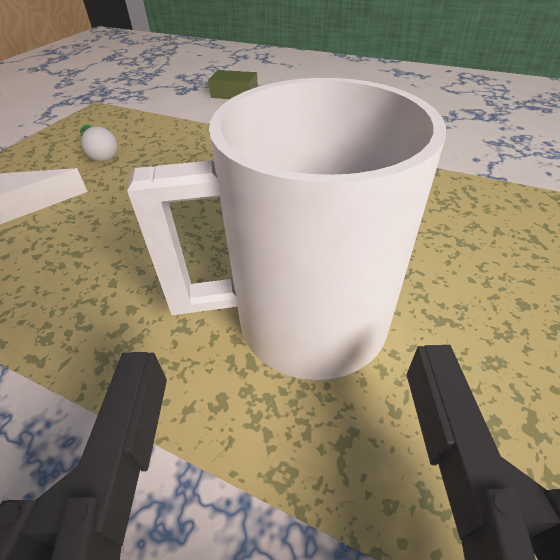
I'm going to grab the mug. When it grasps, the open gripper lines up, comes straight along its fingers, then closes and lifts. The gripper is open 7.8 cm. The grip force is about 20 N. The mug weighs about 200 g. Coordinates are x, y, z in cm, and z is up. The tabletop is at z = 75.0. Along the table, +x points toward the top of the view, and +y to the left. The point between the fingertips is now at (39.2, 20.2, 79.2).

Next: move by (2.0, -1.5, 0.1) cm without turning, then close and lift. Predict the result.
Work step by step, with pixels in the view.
Open fingertips: (216, 311) and (442, 306)
Their height above the table: 4.3 cm
Way in: clear.
The fingers overlap it by 0.3 cm from their tips.
They only catch its edge, so the first finger pushes it aside.
Answer: A finger catches its edge, and pushes it aside.
